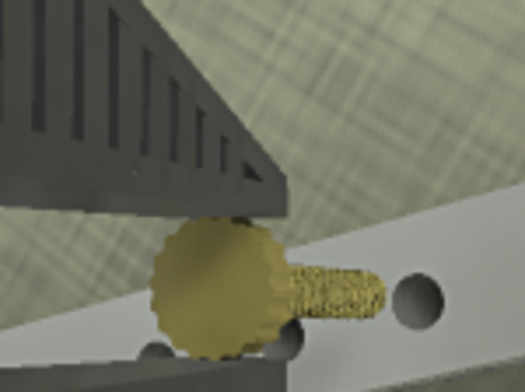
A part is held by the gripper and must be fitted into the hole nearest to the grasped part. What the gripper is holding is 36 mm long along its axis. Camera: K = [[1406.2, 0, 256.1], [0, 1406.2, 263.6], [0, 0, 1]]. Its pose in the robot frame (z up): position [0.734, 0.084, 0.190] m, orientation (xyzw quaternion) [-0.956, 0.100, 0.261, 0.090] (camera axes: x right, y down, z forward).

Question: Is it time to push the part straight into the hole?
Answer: No. Move the part 0.9 mm down in the image. Then push it straight in.
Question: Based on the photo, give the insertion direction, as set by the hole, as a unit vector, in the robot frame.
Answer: [0.00, 0.11, -0.99]
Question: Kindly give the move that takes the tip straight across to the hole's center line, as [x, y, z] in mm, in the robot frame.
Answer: [-0.4, -0.8, -0.1]
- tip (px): (365, 295)
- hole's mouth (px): (417, 301)
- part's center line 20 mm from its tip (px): (286, 291)
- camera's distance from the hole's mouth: 18.3 cm
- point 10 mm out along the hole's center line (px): (385, 302)
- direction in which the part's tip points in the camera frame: [0.49, 0.04, 0.87]
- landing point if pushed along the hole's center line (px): (419, 294)
